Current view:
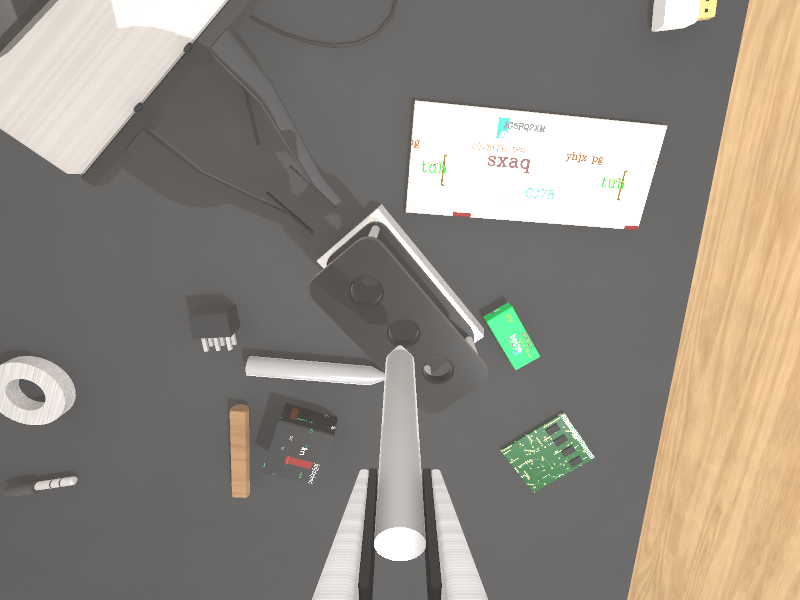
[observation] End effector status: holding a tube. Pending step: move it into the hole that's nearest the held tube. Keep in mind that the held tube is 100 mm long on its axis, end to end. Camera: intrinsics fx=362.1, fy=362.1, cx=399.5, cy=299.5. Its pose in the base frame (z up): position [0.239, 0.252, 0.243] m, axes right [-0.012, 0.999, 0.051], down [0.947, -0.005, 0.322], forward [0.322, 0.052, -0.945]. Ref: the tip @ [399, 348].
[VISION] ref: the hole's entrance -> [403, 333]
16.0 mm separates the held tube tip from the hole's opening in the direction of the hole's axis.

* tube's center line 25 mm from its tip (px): [399, 377]
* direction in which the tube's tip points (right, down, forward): [0.00, -0.40, 0.92]
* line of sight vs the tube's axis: 31°
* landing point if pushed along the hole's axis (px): [400, 334]
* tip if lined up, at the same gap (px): [403, 347]
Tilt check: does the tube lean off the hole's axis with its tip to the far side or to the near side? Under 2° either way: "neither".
neither
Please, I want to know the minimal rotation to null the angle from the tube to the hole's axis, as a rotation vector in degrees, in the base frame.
[1, -1, 0]
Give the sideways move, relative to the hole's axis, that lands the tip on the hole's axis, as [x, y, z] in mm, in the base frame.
[-0.6, 1.7, 0.1]
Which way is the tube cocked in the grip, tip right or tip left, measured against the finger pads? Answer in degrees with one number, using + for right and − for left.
0
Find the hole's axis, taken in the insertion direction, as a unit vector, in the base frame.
[-0.06, 0.07, -1.00]
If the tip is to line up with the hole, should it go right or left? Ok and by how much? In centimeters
0.17 cm right
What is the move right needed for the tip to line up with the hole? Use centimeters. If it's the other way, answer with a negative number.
0.17
